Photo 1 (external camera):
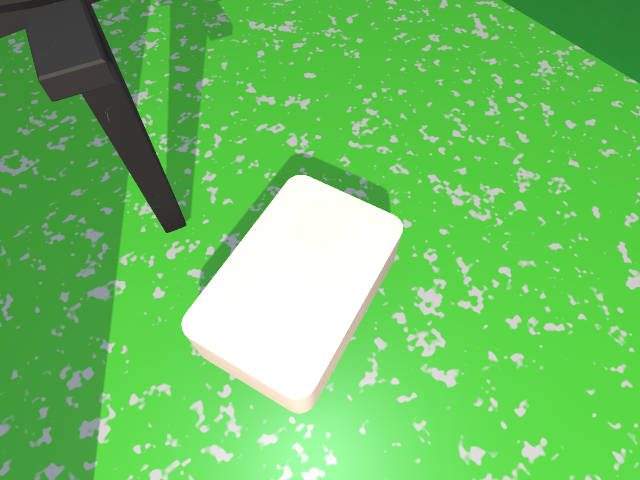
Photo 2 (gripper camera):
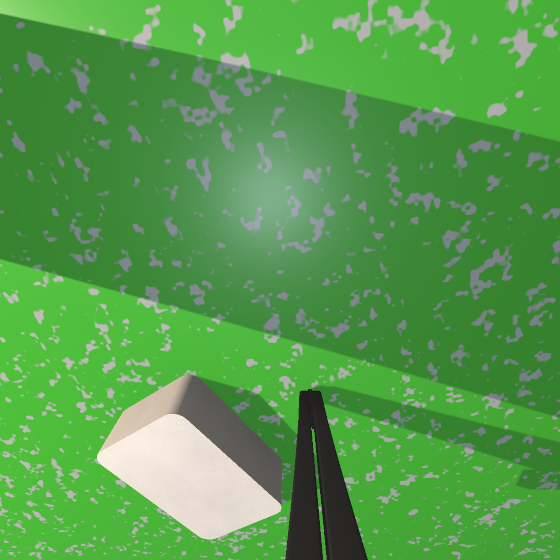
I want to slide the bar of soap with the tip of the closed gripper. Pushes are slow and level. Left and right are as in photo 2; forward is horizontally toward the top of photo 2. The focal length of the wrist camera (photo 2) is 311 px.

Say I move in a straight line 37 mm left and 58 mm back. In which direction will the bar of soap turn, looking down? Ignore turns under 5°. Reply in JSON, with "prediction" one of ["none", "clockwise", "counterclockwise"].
{"prediction": "clockwise"}

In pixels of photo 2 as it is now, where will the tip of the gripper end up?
(244, 468)

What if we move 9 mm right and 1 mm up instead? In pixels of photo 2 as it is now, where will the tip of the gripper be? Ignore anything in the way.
(327, 397)
